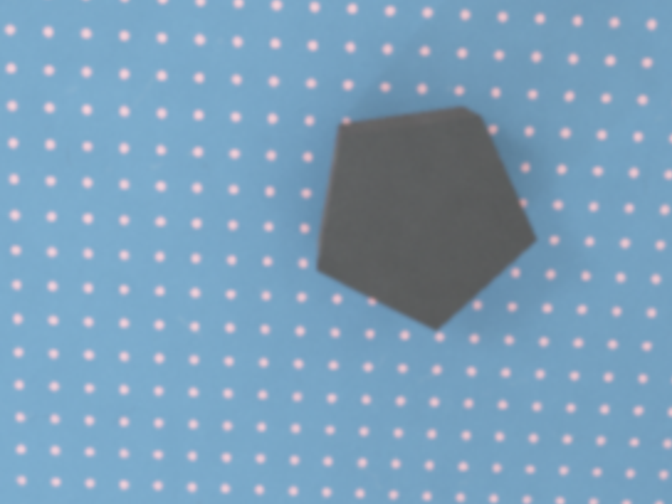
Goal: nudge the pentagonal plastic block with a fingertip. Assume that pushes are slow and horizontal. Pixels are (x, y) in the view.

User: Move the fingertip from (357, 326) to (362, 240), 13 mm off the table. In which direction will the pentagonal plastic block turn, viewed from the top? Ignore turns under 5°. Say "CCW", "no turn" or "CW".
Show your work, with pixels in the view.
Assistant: In the view, it goes mostly up.
The center of mass is at (416, 209).
The push's line passes left of the center of mass.
Pushing up, left of the center of mass, turns it clockwise.
Answer: CW
